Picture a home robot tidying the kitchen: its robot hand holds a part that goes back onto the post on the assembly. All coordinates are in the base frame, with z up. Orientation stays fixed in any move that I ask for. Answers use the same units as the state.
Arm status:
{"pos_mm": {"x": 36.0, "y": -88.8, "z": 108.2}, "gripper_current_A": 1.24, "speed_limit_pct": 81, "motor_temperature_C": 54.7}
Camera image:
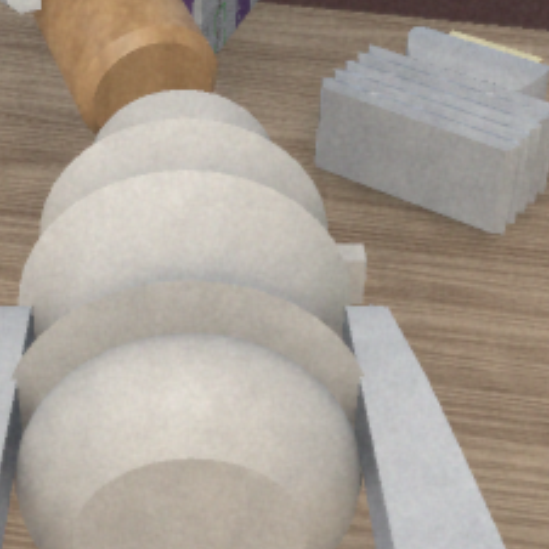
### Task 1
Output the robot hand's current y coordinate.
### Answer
-88.8

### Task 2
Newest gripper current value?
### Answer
1.24 A
